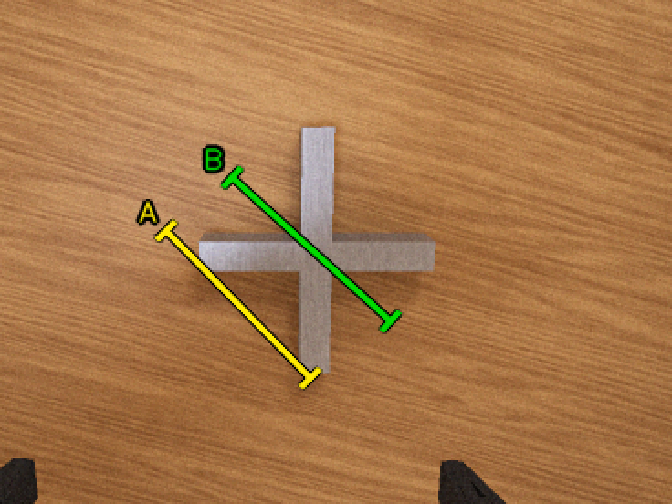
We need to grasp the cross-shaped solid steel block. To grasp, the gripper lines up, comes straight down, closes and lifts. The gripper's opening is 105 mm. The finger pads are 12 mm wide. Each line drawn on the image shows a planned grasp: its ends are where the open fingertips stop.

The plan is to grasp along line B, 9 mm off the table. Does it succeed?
Yes
